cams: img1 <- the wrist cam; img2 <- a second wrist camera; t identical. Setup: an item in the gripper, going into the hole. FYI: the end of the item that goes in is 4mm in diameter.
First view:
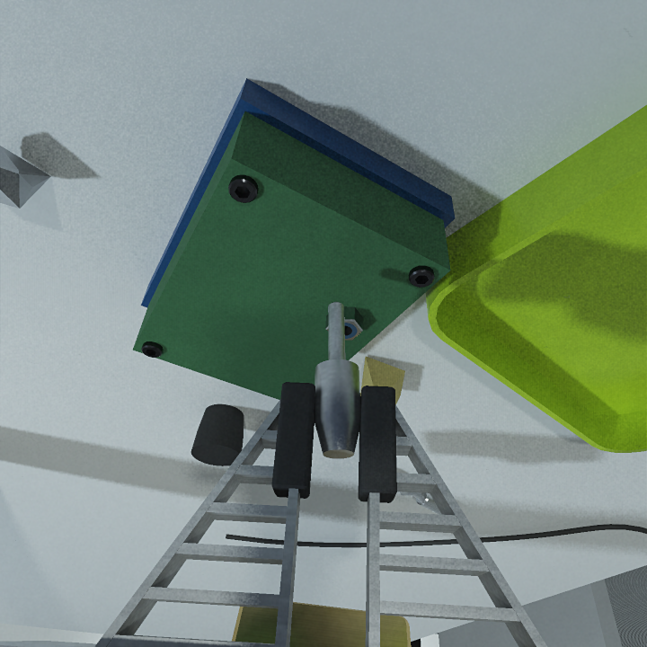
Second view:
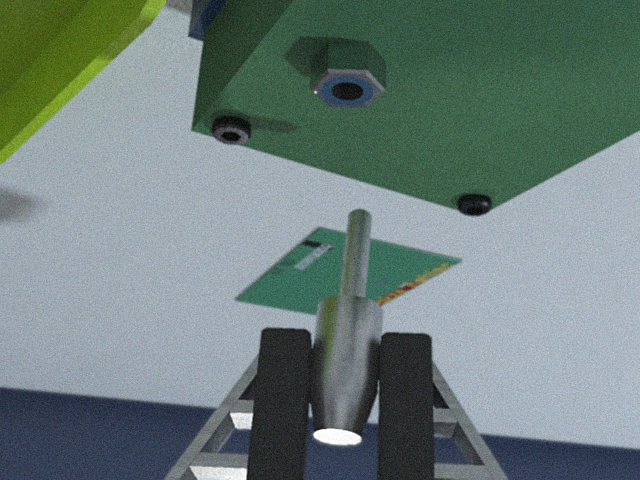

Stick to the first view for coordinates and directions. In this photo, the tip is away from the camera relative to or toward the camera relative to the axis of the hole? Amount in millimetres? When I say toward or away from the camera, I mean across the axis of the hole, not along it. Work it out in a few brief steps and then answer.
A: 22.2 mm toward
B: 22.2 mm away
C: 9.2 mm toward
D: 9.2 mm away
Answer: The first view: tip at [336, 304], hole at [344, 330]
The second view: tip at [360, 213], hole at [347, 91]
Let g be the gap along the axis, d the offset away from the first view's camera, and s the offset to the right in the first view
s ≈ -2.5 mm
In the first view it looks -6.5 mm out along the axis: 0.78 g + 0.62 d + 0.01 s = -6.5
In the second view it looks 19.9 mm out along the axis: 0.83 g - 0.55 d + 0.01 s = 19.9
Solving: g = 9.3 mm, d = -22.2 mm
So: A
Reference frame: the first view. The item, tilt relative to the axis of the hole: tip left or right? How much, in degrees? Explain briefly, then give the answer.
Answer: Tip at [336, 304]
30 mm back along its center line: [337, 418]
If it were straight, that would be at [330, 409]
The difference has a component of 7.6 px right
At about 4.58 px/mm, that's 7.6 / 4.58 = 1.7 mm
Its tail end leans asin(1.7 / 30) = 3° that way, so its tip points left
So: left, 3°
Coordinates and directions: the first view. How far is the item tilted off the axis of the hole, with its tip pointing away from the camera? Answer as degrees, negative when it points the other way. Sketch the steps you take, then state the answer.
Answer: Tip at [336, 304]
30 mm back along its center line: [337, 418]
If it were straight, that would be at [330, 409]
The difference has a component of 9.8 px away from the camera
At about 2.28 px/mm, that's 9.8 / 2.28 = 4.3 mm
Its tail end leans asin(4.3 / 30) = 8° that way, so its tip points toward the camera
So: -8
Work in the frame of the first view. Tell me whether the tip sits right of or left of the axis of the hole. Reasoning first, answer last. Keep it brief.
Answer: Tip at [336, 304], hole at [344, 330]
Gap along the axis ≈ 9.3 mm
Pushed straight in, it lands at [337, 278]
Its miss has a component of 9.0 px left
Scale that way ≈ 3.58 px/mm
Offset = 9.0 / 3.58 = 2.5 mm
So: left
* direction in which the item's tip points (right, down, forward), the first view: [0.00, -0.86, 0.52]
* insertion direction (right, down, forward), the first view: [0.05, -0.77, 0.63]
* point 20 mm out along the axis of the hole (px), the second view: [341, 215]
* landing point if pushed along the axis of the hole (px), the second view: [362, 163]
